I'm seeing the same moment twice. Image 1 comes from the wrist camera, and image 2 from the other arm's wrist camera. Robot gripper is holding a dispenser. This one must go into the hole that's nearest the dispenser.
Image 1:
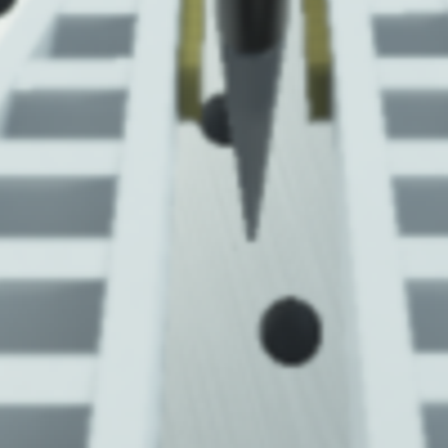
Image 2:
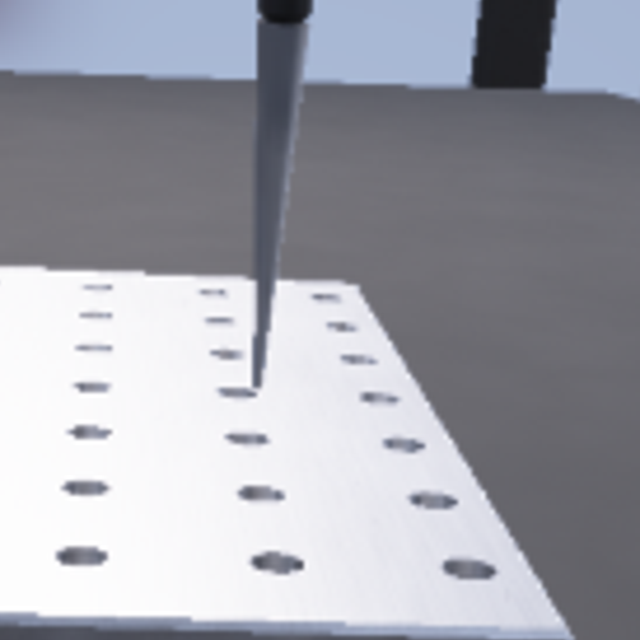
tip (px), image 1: (251, 236)
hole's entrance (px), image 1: (290, 331)
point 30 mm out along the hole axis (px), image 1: (294, 207)
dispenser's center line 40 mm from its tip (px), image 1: (252, 44)
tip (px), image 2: (257, 387)
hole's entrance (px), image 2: (276, 562)
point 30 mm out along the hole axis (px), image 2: (295, 339)
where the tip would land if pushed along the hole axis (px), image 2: (245, 557)
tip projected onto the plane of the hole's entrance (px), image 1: (252, 329)

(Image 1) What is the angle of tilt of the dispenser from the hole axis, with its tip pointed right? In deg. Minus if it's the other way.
0

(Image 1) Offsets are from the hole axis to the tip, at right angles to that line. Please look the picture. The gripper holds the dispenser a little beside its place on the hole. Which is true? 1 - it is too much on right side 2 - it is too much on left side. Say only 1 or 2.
2

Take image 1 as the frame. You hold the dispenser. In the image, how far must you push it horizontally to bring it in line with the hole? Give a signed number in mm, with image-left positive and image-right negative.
-4 mm

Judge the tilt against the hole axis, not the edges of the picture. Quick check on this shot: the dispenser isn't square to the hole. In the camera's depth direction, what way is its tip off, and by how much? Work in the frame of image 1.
Away from the camera, 2°

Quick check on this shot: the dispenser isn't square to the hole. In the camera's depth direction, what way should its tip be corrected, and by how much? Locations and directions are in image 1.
Toward the camera, 2°

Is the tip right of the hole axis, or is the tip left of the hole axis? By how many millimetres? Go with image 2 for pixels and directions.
left, 4 mm

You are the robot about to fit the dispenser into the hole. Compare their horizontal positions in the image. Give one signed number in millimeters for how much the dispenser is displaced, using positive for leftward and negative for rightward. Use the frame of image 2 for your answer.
+4 mm
